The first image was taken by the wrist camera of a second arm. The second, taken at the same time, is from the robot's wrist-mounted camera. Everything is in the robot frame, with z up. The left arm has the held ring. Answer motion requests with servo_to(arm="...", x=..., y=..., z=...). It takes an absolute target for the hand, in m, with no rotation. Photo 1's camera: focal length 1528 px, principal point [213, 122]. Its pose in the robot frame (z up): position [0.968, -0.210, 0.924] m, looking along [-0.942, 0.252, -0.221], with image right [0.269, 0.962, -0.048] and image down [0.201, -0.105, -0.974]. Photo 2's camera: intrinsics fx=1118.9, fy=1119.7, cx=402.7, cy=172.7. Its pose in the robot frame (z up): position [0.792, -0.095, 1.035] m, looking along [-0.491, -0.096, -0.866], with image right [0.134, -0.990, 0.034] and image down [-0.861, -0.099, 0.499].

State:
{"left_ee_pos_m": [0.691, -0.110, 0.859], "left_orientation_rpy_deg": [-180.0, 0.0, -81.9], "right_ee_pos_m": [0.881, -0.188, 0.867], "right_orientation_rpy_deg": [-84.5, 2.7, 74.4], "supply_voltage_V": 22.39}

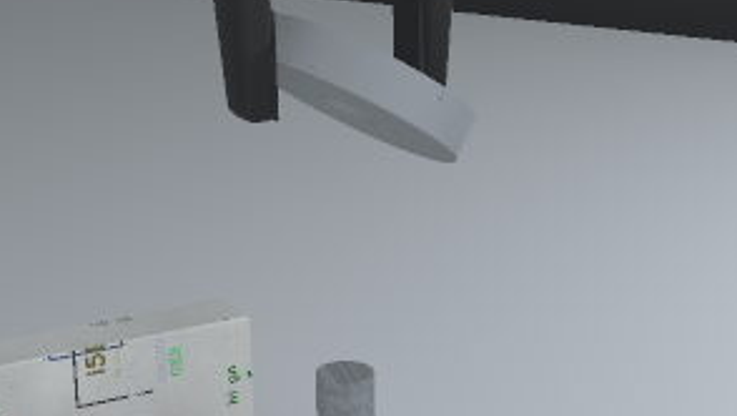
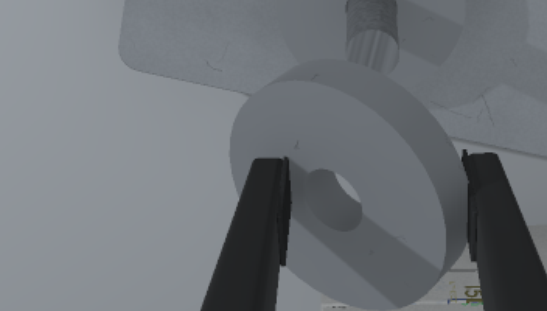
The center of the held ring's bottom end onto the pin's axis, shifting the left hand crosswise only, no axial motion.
servo_to(arm="left", x=0.691, y=-0.113, z=0.859)
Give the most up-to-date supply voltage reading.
22.39 V
